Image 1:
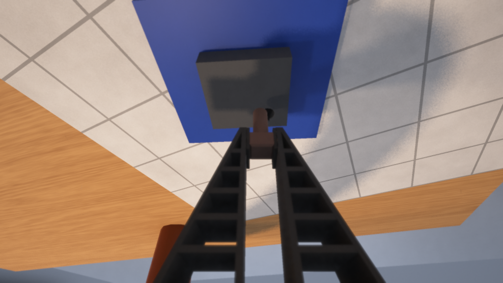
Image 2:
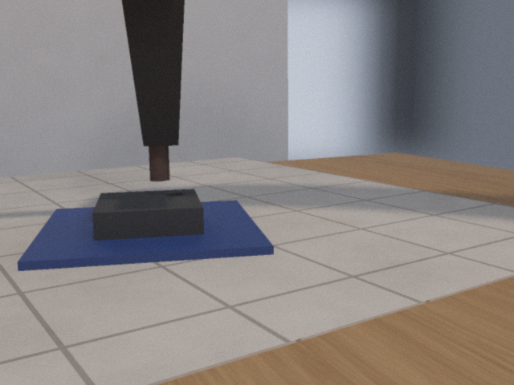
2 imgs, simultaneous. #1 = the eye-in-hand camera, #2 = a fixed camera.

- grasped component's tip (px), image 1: x=260, y=113
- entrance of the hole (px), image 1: x=267, y=114
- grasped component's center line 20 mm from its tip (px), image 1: x=260, y=135
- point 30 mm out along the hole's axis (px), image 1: x=270, y=146
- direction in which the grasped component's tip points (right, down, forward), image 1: [0.00, -0.73, 0.68]
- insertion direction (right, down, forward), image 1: [0.00, -0.73, 0.68]
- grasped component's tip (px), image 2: x=158, y=180
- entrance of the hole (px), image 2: x=174, y=194
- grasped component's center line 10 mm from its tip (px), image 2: x=157, y=161
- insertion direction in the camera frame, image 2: [0.01, 0.98, 0.17]
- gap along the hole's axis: 0.009 m
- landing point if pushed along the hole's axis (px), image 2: x=159, y=196
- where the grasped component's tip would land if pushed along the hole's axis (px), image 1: x=259, y=104

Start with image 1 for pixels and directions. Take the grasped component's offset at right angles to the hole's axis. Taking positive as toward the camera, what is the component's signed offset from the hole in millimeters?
+8 mm

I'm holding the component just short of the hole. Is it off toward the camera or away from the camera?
It's off toward the camera.

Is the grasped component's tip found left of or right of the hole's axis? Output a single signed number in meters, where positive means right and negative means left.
-0.005

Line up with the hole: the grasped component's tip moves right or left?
right

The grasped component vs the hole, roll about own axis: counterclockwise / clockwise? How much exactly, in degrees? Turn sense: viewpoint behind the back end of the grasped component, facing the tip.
3.5 degrees clockwise

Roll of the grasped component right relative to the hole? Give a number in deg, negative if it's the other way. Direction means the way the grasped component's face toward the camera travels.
3.5

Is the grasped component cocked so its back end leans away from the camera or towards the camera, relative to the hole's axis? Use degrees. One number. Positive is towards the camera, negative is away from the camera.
0.0

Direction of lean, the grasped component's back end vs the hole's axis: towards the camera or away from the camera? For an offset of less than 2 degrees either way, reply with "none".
none
